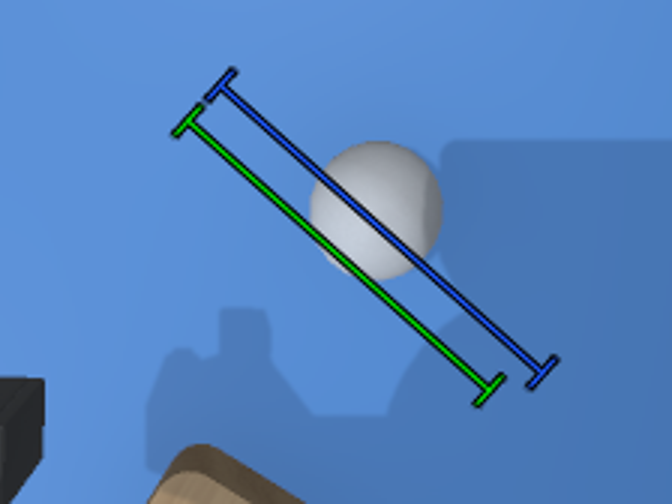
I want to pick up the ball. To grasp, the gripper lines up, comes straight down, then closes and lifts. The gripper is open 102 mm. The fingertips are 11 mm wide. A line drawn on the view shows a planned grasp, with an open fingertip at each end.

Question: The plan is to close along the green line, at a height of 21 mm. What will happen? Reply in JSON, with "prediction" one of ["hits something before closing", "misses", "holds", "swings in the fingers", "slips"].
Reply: {"prediction": "slips"}
